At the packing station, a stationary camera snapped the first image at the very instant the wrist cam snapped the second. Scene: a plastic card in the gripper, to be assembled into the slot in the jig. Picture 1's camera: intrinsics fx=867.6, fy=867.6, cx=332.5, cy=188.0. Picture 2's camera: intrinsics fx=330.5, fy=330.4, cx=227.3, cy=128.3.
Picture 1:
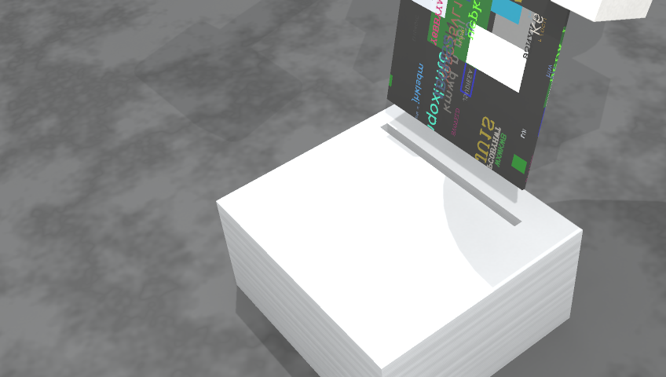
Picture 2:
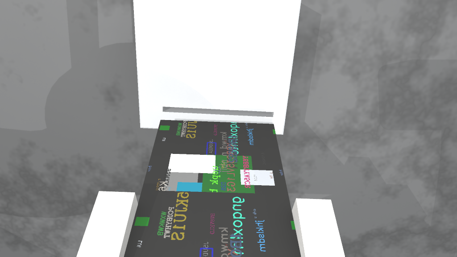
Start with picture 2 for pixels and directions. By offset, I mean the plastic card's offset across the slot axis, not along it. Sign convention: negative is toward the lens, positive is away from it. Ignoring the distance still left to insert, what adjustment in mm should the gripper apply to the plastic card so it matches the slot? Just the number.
-2
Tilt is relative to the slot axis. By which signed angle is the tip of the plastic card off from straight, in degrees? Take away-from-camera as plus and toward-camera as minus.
-13°
